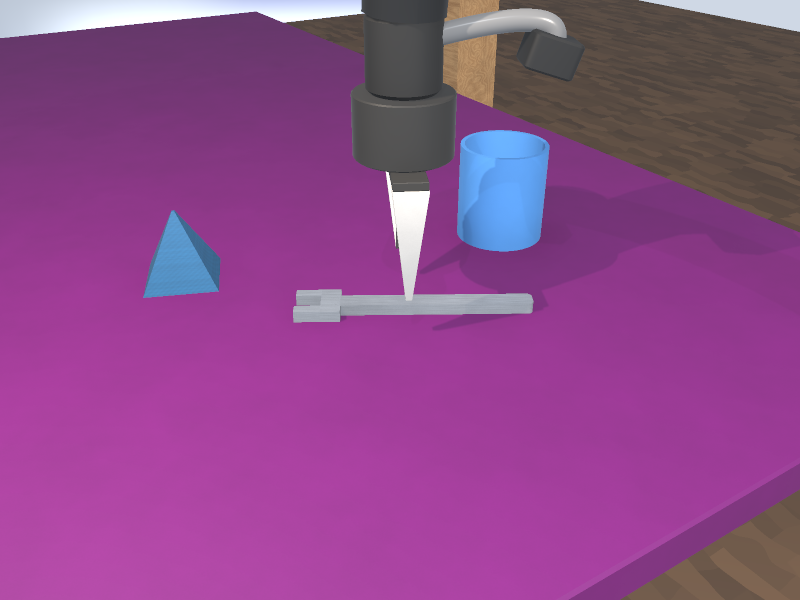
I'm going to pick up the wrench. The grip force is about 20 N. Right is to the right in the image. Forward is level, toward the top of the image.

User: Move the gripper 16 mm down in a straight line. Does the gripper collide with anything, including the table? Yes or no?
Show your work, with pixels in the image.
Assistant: Path of the gripper's tip: [403, 272] to [403, 291]
Height above the table: 32 mm to 16 mm
Nothing is in the way.
Answer: No
